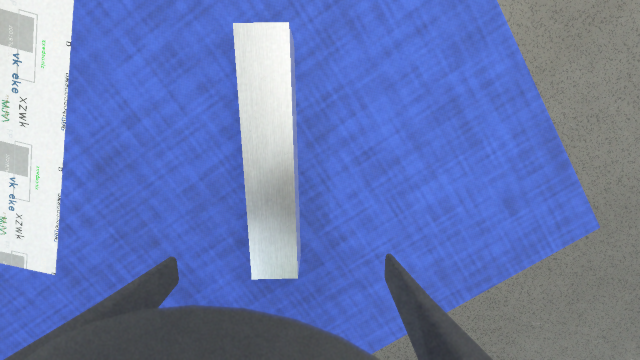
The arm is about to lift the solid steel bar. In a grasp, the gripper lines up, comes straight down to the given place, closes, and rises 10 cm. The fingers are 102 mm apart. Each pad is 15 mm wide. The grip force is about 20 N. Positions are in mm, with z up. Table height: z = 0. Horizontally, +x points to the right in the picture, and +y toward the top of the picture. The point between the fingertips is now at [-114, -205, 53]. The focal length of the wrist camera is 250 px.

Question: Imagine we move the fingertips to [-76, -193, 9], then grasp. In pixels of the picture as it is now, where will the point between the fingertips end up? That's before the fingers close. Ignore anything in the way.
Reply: [347, 215]

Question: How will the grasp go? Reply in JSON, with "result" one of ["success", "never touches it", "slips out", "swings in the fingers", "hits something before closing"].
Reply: {"result": "hits something before closing"}

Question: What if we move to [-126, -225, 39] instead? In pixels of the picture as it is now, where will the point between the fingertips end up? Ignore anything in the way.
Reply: [264, 286]

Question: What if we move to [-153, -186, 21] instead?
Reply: [221, 210]
